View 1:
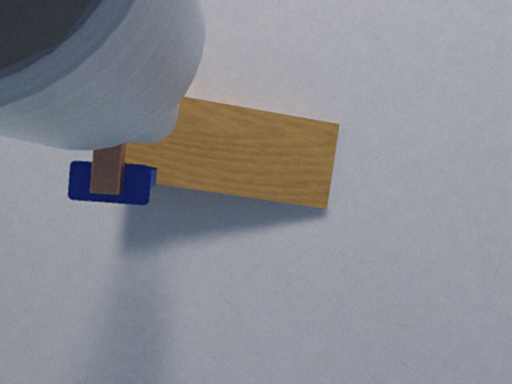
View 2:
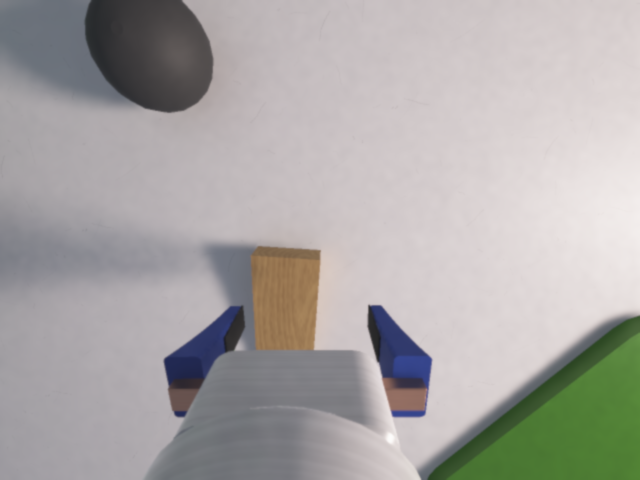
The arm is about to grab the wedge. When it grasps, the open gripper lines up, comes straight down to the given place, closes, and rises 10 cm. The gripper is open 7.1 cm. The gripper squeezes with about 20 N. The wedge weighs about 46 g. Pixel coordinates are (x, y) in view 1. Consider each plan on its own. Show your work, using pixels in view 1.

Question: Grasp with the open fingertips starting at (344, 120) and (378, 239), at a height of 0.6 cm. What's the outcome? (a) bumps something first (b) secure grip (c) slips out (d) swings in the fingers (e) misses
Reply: Way in: clear.
Between the pads: nothing. They close 0.3 cm short of it.
Answer: e

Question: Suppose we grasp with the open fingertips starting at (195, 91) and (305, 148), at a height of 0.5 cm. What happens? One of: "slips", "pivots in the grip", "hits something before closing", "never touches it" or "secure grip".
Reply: Way in: a finger hits the wedge at (187, 97).
Answer: hits something before closing
